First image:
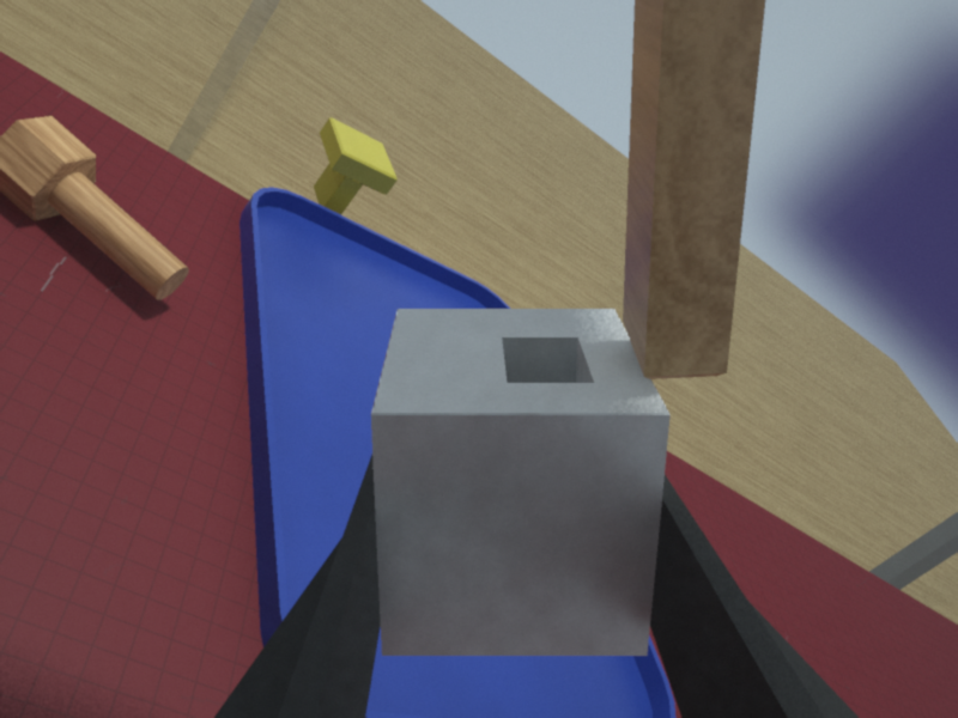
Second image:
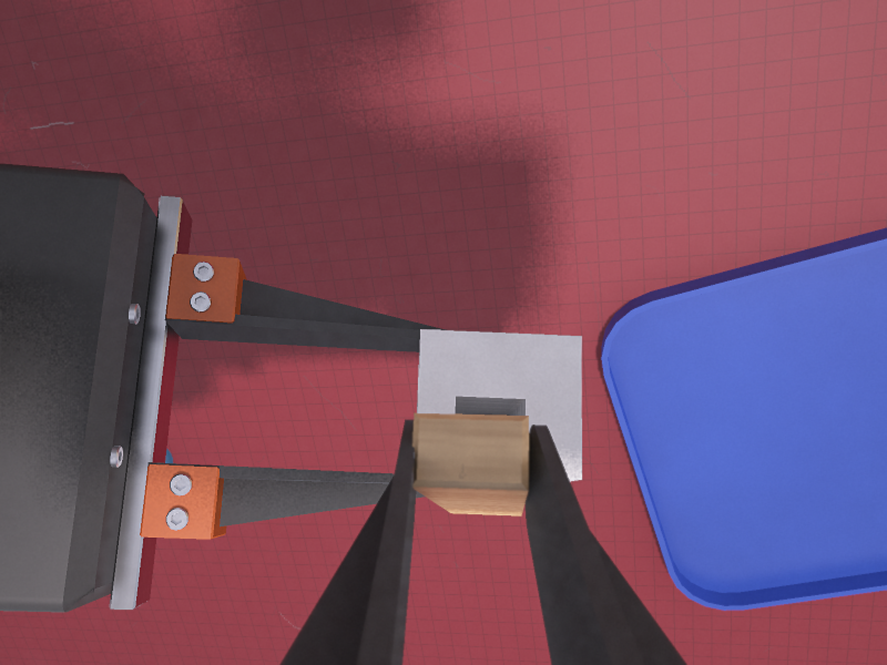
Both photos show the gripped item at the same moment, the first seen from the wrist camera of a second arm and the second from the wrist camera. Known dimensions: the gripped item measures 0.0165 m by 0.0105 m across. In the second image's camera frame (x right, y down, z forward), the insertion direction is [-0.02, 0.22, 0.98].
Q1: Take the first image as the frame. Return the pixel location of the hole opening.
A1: [544, 358]
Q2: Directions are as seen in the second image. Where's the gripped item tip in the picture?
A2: [486, 492]
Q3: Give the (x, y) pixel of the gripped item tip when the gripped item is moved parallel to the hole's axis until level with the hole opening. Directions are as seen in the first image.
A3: [670, 359]
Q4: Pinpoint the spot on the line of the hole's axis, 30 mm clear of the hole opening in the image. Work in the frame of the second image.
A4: [503, 405]
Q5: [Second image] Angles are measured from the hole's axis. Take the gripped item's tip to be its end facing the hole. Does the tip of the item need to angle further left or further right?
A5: Further left
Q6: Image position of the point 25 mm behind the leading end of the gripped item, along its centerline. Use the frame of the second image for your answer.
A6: [483, 483]
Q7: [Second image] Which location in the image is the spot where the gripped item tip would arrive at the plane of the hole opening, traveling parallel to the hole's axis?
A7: [486, 492]
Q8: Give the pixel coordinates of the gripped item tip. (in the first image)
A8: [671, 351]
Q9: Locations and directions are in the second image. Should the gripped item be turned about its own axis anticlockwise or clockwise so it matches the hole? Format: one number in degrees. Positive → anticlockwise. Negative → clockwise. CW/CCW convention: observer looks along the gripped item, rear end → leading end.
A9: 0.0
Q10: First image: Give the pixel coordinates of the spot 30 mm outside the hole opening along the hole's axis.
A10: [552, 135]
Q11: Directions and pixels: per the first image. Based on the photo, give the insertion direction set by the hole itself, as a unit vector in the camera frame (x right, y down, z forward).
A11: [0.00, 0.93, 0.36]
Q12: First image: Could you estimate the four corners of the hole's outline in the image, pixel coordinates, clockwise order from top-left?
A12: [501, 337], [578, 337], [594, 382], [507, 382]
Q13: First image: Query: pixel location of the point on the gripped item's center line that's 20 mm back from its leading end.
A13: [680, 210]
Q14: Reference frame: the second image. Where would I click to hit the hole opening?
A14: [490, 420]
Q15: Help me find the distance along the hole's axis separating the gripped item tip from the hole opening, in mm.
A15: 1.2
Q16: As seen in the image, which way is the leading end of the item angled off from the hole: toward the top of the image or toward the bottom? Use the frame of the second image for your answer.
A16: bottom
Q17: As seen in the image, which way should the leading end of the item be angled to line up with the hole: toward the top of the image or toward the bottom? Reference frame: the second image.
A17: top
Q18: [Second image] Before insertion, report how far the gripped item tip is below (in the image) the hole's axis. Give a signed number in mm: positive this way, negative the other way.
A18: 17.1
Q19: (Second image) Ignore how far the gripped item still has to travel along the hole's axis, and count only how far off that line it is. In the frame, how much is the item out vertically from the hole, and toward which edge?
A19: 17.1 mm, toward the bottom edge
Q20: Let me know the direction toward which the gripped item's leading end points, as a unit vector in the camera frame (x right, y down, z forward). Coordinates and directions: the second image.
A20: [0.10, 0.27, 0.96]
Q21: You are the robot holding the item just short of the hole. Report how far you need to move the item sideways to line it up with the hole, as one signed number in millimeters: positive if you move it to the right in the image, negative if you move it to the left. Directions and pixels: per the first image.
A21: -17.0 mm
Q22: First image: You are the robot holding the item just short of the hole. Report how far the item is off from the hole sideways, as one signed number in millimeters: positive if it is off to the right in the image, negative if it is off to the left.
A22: +17.0 mm
